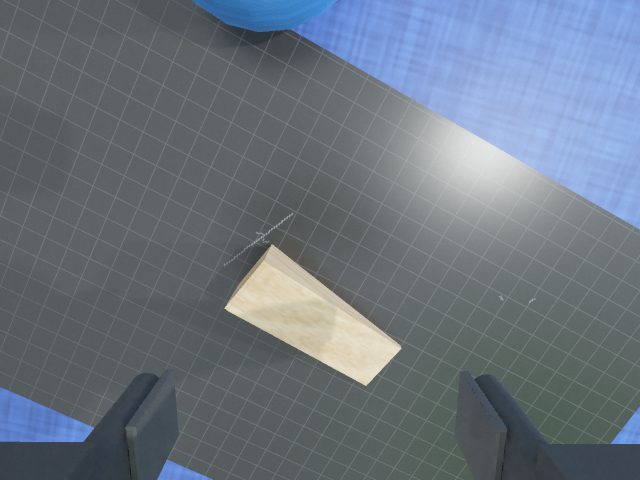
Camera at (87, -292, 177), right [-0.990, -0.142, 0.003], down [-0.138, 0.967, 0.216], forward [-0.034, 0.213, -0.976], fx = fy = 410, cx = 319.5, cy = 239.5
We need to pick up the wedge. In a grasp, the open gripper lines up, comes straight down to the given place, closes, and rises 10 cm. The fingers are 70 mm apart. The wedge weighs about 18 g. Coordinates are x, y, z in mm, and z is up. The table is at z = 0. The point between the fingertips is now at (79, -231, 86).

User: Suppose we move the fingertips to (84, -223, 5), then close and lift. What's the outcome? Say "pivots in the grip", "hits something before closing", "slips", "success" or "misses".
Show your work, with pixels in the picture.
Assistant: Open fingertips: (224, 306) and (380, 306)
Their height above the table: 5 mm
Way in: clear.
The fingers overlap it by 22 mm from their tips.
Width at the pads: 50 mm
Once gripped, the pads press on it head-on.
Weight: about 18 g
Center of mass: (302, 310), 4 mm horizontally from the middle of where it's gripped
The pads can hold that.
Answer: success

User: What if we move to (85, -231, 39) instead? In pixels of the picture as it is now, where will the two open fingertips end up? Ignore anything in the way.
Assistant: (202, 322) and (396, 323)

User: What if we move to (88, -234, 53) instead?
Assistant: (181, 327) and (396, 329)

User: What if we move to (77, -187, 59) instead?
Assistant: (199, 471) and (408, 472)
